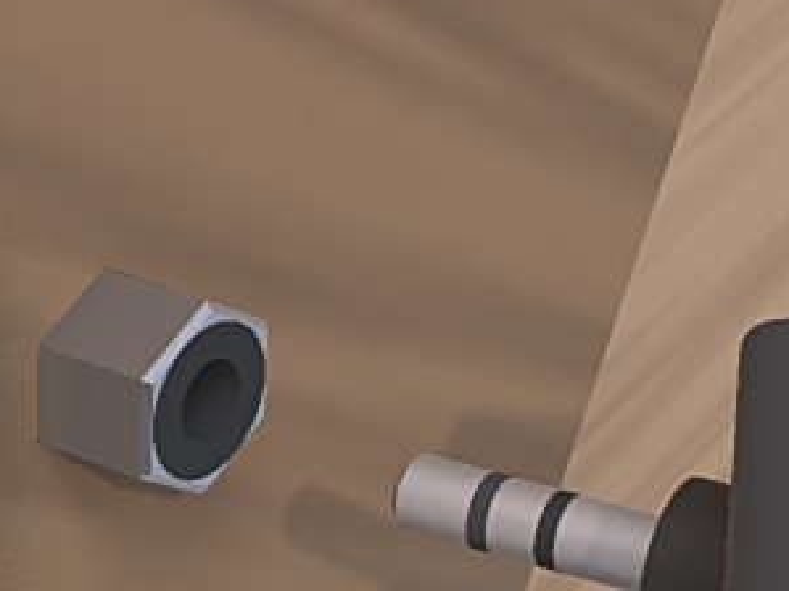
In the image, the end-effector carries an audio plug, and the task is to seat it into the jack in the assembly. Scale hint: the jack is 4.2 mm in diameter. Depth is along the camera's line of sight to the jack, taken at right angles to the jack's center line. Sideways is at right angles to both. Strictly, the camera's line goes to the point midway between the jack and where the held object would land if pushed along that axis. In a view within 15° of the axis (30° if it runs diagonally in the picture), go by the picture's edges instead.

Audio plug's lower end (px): (405, 488)
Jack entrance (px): (210, 400)
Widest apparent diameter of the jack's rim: 88 px
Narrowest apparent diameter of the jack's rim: 51 px
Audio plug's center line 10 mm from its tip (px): (596, 540)
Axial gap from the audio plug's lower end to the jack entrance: 14.8 mm
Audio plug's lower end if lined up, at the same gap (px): (445, 480)
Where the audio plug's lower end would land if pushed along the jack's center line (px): (167, 406)
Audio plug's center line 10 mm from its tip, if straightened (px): (580, 549)
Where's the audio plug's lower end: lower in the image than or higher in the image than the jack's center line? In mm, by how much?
0.9 mm lower
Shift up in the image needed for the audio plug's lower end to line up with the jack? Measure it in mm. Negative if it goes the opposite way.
0.9
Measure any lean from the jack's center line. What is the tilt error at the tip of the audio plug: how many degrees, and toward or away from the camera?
8° toward the camera
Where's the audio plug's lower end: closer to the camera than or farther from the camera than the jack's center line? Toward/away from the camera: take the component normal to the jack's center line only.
Closer
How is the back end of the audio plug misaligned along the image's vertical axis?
Tilted up
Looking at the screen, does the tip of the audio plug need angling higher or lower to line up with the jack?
Higher
